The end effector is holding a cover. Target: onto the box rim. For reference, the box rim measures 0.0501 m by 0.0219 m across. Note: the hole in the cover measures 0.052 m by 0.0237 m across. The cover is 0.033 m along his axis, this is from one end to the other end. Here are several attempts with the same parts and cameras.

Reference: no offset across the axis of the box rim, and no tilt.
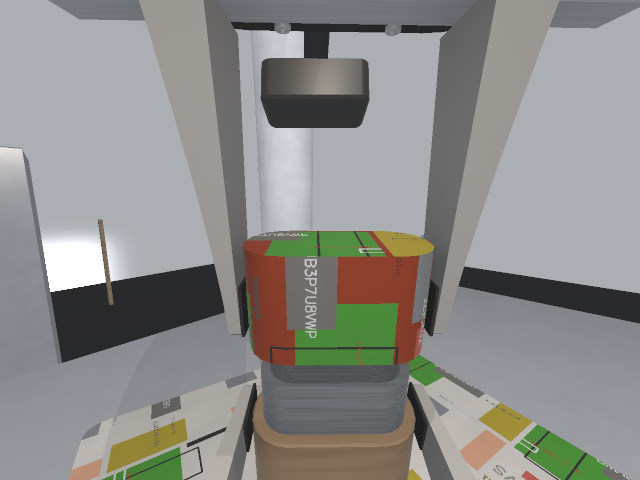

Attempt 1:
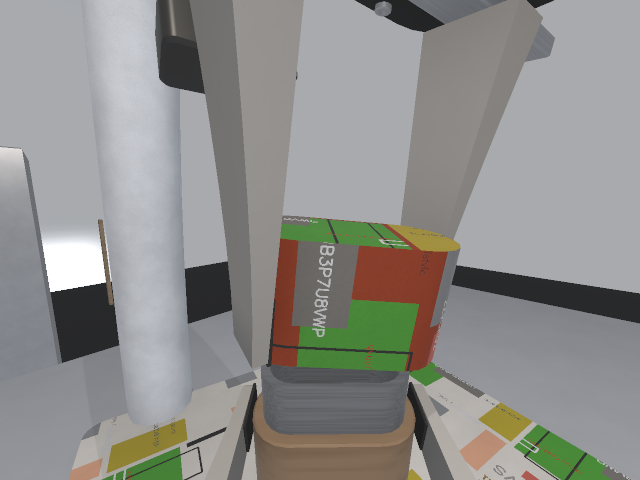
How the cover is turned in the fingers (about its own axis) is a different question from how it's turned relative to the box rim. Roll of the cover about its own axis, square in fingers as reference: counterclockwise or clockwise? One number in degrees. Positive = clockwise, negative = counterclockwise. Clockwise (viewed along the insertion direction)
30
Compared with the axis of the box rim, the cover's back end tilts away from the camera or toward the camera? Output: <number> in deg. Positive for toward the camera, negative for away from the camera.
0
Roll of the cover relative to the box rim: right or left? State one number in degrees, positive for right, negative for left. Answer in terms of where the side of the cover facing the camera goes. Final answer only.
2
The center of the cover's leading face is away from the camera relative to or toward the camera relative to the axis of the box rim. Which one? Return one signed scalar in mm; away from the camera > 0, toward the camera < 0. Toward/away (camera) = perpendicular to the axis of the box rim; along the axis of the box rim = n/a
-7.4
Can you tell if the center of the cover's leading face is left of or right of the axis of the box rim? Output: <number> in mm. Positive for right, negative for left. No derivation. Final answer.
1.1
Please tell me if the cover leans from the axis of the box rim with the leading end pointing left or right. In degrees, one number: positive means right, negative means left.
-5
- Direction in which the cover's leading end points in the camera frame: [-0.10, 0.96, 0.27]

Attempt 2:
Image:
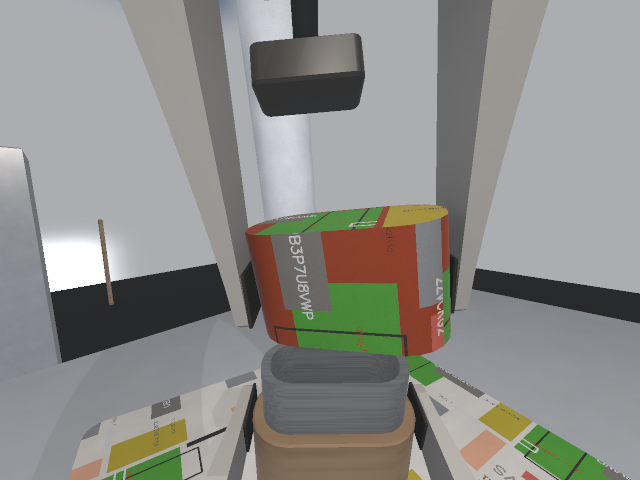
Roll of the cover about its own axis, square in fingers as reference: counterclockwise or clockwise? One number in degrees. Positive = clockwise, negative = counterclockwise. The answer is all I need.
19
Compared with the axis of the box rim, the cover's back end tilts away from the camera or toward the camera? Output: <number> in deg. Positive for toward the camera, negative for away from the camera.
0
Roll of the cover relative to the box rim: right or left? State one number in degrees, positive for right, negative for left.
-19
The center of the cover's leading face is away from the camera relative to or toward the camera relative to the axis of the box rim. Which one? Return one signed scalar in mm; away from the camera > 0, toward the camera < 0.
-3.7
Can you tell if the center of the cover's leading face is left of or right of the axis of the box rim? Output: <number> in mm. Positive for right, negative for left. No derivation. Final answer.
5.1
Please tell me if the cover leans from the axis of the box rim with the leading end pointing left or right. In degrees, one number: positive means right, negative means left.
9
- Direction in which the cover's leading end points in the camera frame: [0.14, 0.96, 0.25]

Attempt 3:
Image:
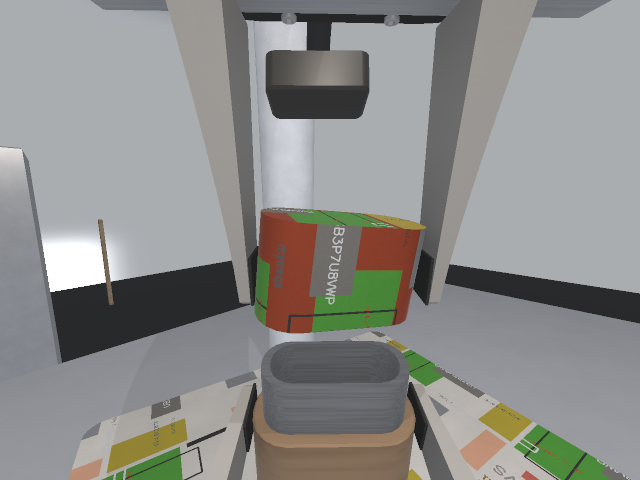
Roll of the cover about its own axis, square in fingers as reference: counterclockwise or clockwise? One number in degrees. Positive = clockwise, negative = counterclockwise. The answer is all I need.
-17
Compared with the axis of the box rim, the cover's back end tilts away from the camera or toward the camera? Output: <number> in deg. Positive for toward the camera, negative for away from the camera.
-2
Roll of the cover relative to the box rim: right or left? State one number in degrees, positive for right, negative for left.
17
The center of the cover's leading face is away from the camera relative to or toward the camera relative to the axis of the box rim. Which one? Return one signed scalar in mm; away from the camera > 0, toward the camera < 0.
8.3
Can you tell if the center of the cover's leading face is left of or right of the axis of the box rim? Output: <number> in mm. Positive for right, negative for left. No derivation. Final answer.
-0.9
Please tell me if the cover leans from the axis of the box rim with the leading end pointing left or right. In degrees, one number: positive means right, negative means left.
-6
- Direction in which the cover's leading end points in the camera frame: [-0.12, 0.96, 0.24]

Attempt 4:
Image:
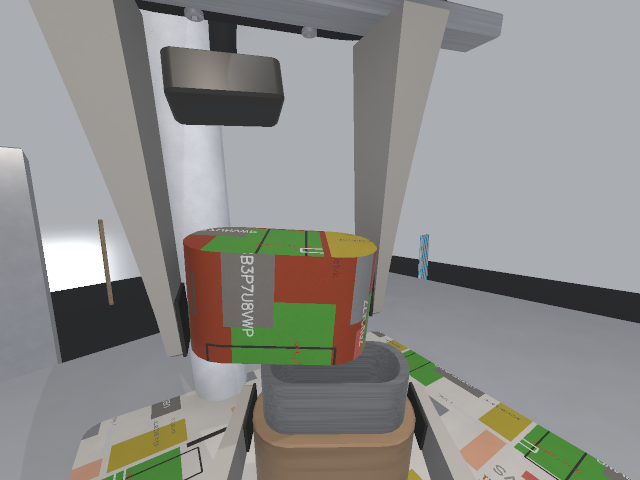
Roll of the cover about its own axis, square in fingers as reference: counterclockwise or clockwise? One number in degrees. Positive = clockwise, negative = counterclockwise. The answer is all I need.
17
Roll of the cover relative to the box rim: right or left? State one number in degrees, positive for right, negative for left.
2
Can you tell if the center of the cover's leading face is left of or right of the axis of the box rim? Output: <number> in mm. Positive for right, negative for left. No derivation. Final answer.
-18.1
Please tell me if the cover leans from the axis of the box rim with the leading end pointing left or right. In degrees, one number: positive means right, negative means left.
-3
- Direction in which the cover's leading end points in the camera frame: [-0.07, 0.96, 0.27]

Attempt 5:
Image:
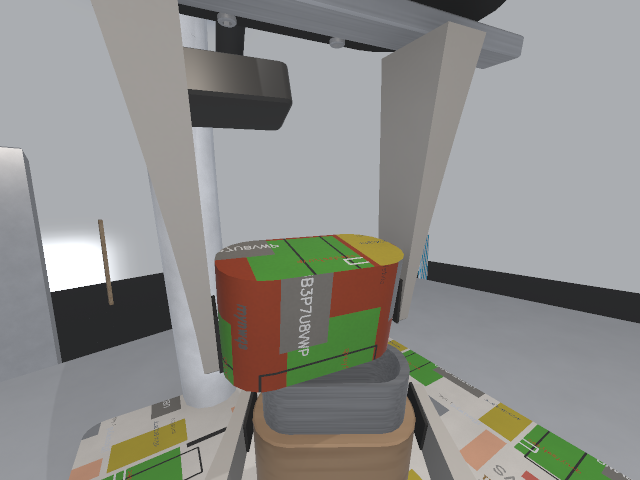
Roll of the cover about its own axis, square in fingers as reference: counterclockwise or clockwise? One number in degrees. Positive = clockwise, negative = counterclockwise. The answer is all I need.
0
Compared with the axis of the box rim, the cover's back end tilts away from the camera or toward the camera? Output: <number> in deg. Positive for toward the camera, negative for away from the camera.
3
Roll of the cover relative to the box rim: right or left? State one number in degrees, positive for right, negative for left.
23
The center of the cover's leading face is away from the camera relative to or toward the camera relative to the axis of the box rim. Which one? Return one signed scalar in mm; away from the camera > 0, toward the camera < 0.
-1.3
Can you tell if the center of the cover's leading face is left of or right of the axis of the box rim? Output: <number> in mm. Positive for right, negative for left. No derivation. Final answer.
-8.4
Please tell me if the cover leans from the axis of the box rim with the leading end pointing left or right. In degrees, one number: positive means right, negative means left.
-3
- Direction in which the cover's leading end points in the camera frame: [-0.07, 0.94, 0.33]

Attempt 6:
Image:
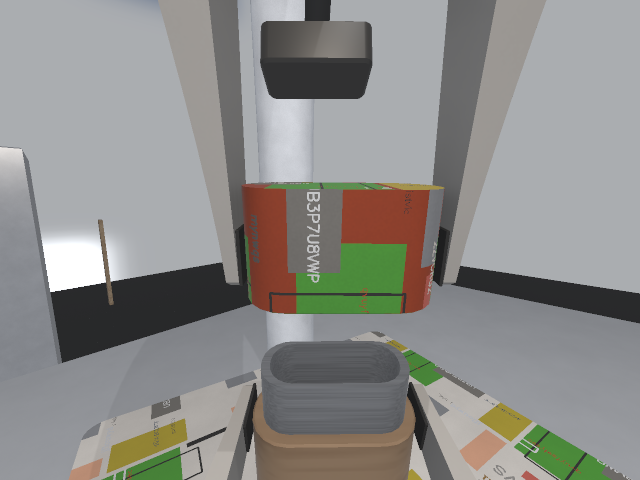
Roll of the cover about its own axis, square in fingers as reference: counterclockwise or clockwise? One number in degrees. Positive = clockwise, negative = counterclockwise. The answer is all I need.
0
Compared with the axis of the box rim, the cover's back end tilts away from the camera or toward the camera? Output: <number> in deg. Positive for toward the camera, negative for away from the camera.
0
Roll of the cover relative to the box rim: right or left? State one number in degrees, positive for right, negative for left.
0
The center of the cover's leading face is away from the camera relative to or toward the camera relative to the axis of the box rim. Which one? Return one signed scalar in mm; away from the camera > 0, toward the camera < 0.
-0.2
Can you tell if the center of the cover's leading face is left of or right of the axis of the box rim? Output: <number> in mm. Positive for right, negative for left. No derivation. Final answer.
0.6
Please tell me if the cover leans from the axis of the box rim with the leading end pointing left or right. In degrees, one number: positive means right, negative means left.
0
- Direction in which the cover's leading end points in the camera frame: [-0.01, 0.96, 0.27]

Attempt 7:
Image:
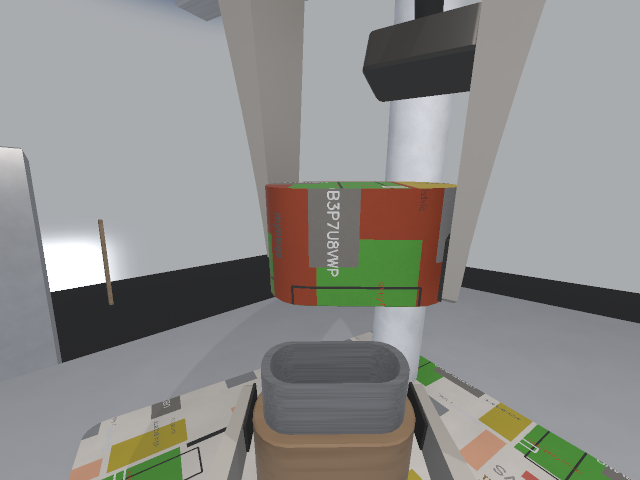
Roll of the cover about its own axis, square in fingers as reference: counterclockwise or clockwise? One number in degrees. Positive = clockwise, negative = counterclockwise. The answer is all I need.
-30
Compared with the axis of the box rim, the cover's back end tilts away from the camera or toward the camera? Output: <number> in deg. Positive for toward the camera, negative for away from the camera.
0
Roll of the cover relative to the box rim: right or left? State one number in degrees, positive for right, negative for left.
-2
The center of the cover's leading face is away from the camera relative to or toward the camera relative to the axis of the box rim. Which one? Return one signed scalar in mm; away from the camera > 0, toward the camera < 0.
4.5
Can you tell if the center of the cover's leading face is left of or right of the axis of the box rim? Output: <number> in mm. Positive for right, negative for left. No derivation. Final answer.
6.1
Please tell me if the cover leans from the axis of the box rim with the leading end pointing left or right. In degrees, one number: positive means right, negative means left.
1
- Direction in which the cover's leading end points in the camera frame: [0.00, 0.96, 0.27]
